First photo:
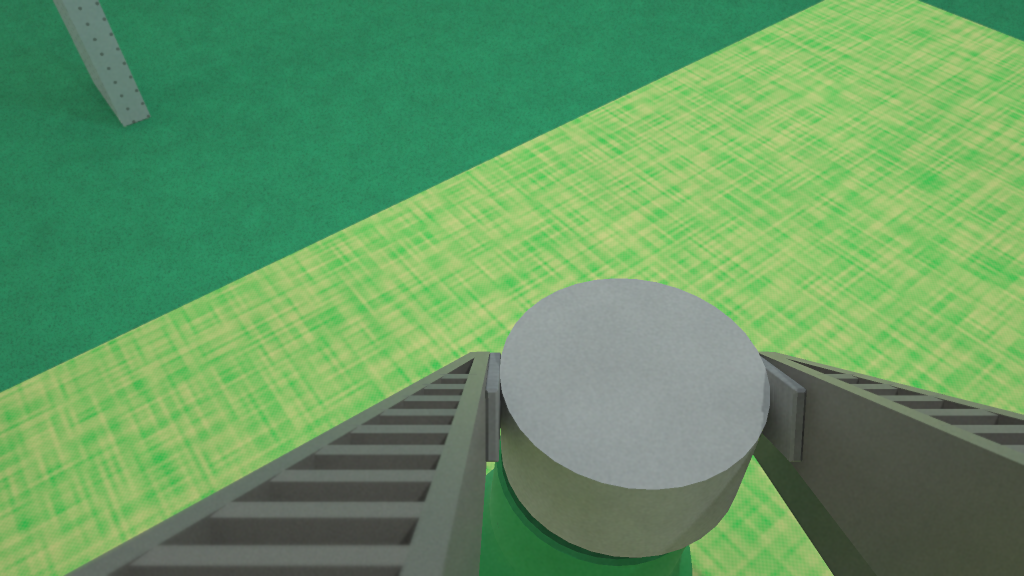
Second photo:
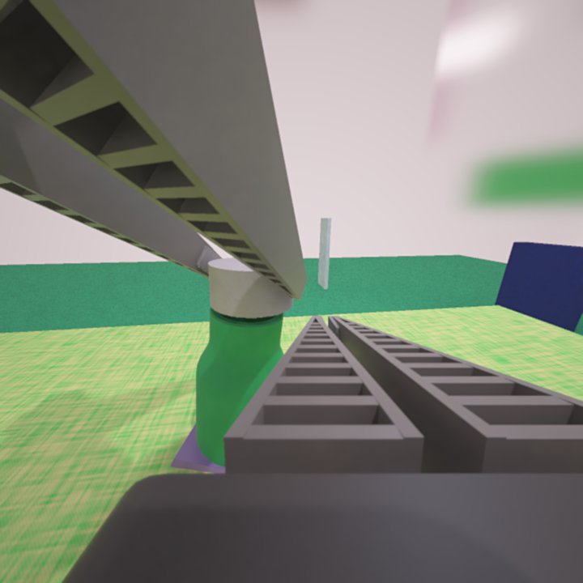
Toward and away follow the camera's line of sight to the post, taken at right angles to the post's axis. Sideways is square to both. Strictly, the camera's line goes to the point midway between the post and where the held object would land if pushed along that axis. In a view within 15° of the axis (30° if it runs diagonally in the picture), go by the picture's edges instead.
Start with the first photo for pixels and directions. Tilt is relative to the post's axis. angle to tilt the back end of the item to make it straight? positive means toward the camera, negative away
-2°
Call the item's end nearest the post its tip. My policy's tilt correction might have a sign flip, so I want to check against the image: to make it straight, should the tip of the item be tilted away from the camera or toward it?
The tip should be tilted toward the camera.
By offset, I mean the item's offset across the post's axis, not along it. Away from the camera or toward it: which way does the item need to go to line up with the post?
toward
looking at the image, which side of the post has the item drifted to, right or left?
right
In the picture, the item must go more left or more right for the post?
More left
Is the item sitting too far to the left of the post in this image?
No
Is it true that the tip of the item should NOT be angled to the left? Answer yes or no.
no
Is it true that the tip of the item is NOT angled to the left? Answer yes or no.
yes
